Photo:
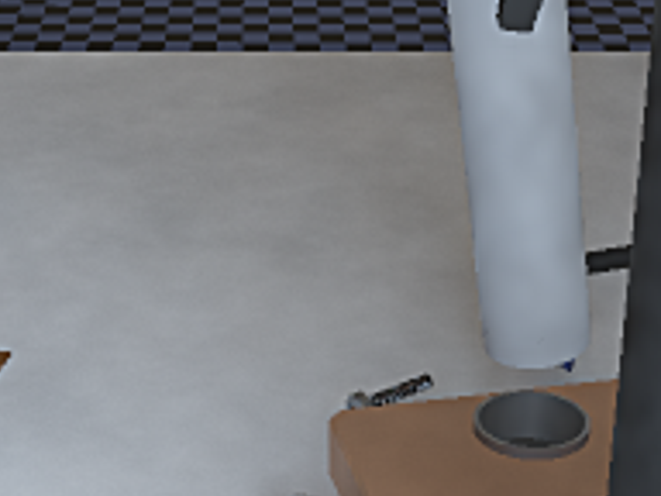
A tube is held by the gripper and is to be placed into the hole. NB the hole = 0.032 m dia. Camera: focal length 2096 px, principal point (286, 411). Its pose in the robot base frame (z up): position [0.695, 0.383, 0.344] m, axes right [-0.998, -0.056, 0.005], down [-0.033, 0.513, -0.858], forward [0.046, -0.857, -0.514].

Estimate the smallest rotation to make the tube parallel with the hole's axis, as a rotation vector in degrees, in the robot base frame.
[2, -8, 0]
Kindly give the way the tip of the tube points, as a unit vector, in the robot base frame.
[-0.14, -0.04, -0.99]
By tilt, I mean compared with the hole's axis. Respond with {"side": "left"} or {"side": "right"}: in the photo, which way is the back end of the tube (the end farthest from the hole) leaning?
{"side": "left"}
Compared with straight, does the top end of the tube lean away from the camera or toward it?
toward
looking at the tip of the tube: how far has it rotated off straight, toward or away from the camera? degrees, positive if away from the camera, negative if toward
+2.9°
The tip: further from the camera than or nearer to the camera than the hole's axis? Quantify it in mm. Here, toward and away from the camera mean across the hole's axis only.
further, 2 mm
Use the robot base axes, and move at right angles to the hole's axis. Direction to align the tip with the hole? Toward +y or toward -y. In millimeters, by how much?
+y, 2 mm
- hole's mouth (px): (531, 419)
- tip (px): (537, 339)
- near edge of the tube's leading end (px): (535, 368)
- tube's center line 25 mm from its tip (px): (530, 265)
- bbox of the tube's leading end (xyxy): [483, 312, 591, 368]
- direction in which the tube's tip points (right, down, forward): [0.14, 0.83, 0.53]
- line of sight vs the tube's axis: 58.8 degrees
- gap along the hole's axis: 26 mm
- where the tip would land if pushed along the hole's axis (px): (531, 415)
